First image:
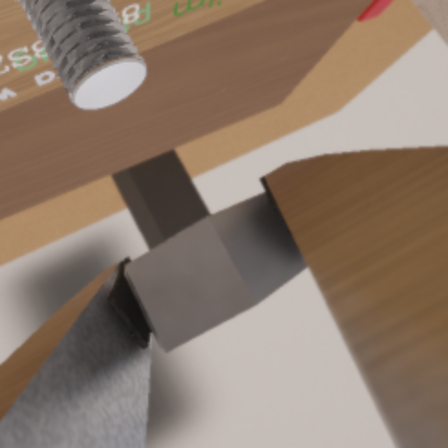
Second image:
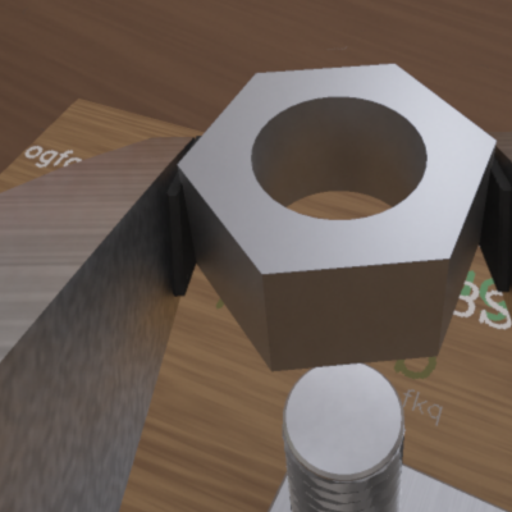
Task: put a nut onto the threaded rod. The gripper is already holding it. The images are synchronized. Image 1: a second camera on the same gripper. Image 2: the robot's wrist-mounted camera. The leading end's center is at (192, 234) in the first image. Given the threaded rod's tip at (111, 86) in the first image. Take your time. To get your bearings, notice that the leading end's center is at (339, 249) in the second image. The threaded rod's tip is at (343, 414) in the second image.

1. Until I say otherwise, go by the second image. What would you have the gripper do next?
It's lined up and straight, so guide it straight on.
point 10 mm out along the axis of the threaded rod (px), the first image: (130, 121)
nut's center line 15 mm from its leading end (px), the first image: (226, 298)
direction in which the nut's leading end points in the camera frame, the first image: [-0.48, -0.85, 0.23]
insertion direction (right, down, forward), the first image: [-0.49, -0.84, 0.24]
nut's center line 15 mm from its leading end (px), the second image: (338, 165)
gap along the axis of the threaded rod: 39.3 mm
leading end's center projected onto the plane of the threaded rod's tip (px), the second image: (342, 414)
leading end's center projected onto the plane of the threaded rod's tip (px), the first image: (111, 86)

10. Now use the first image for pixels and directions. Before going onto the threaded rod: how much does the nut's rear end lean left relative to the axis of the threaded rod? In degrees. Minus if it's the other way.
0
